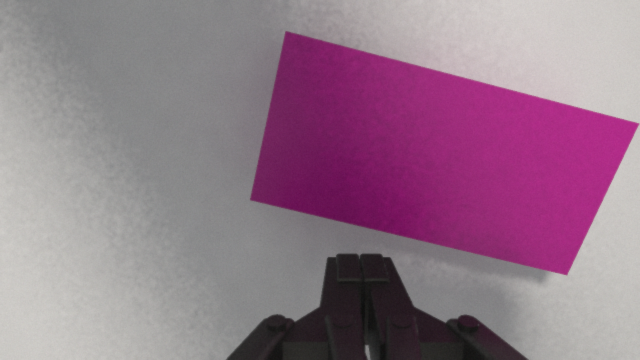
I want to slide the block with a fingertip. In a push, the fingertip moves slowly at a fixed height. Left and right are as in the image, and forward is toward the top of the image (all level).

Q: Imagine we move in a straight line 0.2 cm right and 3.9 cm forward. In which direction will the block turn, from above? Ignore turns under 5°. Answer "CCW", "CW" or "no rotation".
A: CW
